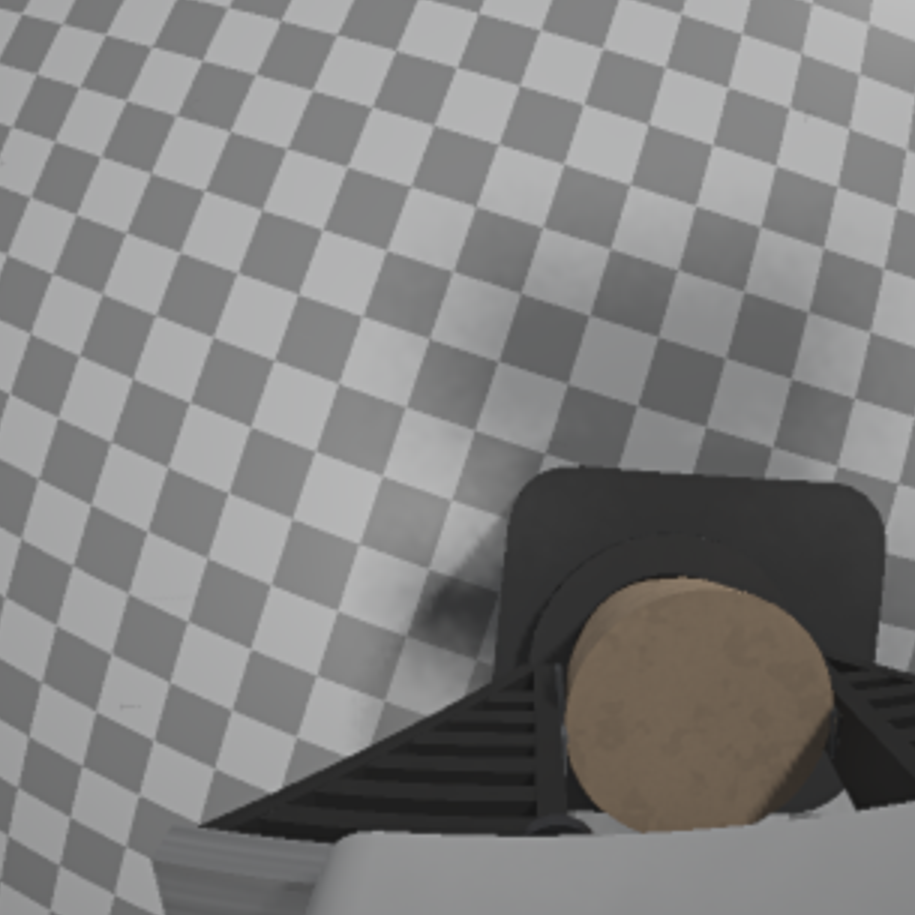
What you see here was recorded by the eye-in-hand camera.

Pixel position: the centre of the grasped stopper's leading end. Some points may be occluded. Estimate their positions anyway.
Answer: (657, 656)
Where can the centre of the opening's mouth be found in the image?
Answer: (666, 667)
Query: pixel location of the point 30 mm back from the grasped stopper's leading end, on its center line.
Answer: (695, 709)
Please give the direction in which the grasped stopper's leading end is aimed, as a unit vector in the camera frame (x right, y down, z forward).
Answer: [0.00, 0.23, 0.97]
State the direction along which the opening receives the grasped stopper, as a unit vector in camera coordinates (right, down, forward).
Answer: [0.00, 0.23, 0.97]
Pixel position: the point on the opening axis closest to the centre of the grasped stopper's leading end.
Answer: (668, 670)
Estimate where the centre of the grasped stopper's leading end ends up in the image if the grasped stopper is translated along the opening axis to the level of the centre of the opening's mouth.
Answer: (655, 654)
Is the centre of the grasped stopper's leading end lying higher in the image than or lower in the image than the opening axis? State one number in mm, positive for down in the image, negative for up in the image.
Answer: -2.2
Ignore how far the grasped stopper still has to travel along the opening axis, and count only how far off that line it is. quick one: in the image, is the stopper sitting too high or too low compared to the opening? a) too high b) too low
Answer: a
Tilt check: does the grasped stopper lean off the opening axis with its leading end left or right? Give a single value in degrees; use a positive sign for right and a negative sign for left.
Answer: 0.0
